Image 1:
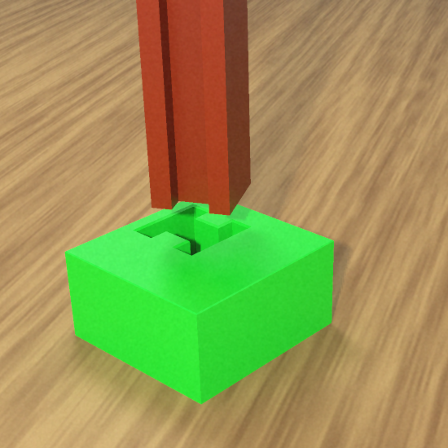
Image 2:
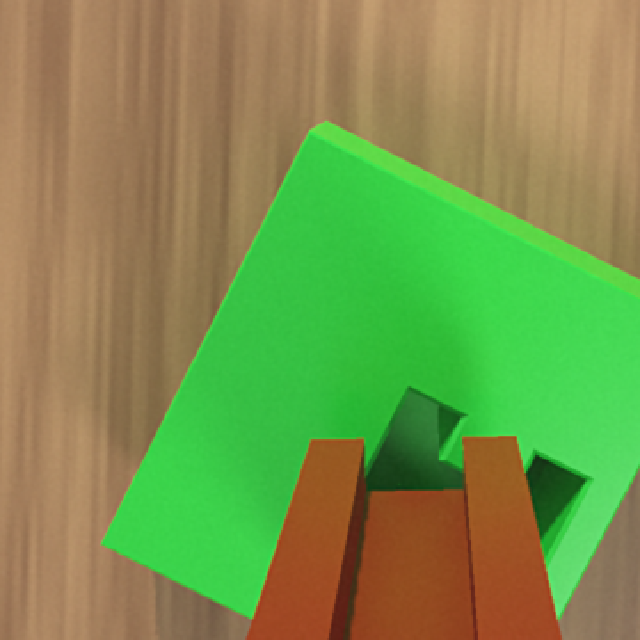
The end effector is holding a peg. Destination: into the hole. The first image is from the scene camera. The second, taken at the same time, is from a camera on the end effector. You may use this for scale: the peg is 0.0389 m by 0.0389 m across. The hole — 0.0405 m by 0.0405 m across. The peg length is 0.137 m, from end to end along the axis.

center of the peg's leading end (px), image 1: (202, 195)
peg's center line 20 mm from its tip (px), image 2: (414, 575)
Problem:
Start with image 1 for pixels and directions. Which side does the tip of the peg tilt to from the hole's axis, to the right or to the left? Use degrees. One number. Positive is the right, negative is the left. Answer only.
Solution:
0.0
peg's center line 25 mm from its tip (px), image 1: (200, 147)
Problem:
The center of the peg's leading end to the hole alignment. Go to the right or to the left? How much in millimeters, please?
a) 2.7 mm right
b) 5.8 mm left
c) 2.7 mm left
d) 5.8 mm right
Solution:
b
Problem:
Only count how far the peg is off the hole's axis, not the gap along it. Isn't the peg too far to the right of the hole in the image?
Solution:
Yes
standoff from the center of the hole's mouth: 20.6 mm
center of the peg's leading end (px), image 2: (415, 538)
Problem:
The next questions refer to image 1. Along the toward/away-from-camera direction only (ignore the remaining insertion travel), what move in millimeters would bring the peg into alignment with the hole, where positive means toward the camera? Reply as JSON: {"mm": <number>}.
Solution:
{"mm": -6.0}
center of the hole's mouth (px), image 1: (192, 228)
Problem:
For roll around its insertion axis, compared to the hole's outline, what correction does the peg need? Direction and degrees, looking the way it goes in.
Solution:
Clockwise 28.1°
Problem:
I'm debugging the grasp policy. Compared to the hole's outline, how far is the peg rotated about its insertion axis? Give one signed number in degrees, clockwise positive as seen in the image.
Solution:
-28.1°
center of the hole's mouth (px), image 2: (453, 523)
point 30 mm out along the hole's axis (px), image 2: (456, 575)
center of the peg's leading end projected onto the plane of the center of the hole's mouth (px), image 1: (204, 233)
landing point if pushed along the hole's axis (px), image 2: (416, 505)
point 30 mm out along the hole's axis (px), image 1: (189, 173)
